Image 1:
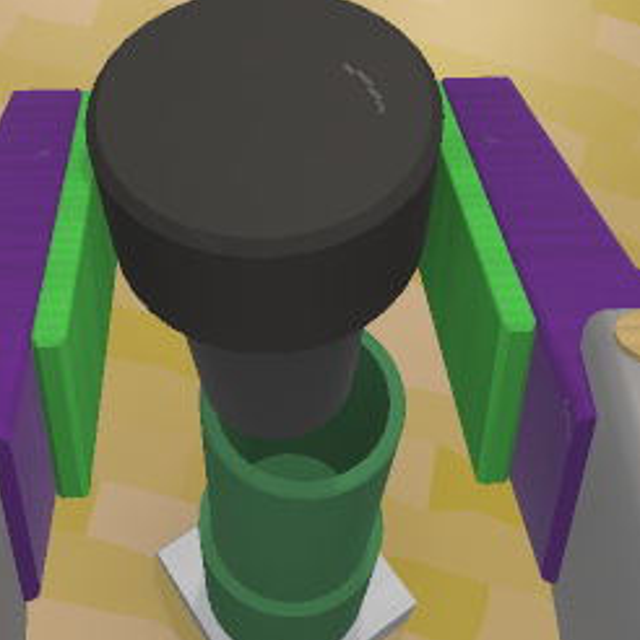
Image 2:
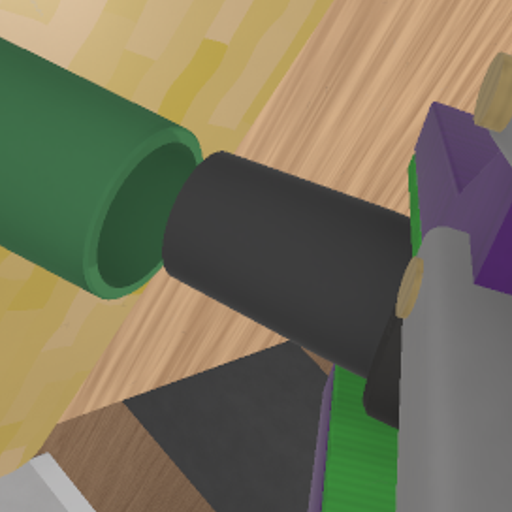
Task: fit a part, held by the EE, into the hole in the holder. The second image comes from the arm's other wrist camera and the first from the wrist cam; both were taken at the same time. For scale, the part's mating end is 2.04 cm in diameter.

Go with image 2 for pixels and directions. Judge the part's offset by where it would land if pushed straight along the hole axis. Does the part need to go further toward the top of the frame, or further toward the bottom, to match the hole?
Further toward the bottom
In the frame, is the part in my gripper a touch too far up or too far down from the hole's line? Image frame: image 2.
up
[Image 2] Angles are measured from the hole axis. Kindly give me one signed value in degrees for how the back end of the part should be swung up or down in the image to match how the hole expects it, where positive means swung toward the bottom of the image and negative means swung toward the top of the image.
+3°
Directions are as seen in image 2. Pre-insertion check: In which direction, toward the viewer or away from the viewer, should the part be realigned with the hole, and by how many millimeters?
Away from the viewer, 1 mm
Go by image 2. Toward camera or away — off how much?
1 mm toward the camera.
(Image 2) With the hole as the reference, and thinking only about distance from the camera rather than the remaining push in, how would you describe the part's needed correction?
Further from the camera
